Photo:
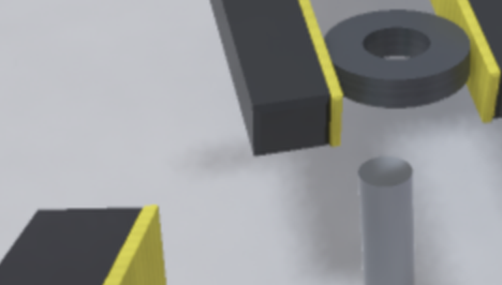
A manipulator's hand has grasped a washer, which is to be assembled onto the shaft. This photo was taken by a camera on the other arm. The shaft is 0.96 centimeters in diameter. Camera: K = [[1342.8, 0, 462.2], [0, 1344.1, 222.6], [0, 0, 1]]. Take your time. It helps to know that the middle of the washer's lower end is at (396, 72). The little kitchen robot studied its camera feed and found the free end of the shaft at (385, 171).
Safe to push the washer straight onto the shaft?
No. Move the washer 2.4 mm to the left and 10.1 mm further from the camera. Then slide it straight on.

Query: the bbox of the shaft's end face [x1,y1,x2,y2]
[358, 156, 412, 186]

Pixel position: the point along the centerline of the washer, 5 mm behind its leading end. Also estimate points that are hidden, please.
(396, 44)

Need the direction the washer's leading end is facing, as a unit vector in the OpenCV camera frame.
[-0.02, 0.81, 0.58]

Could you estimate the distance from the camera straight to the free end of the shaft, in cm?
23.6 cm

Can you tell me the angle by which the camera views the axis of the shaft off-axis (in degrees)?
56 deg

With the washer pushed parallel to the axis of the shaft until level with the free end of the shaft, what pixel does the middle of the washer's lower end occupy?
(400, 204)
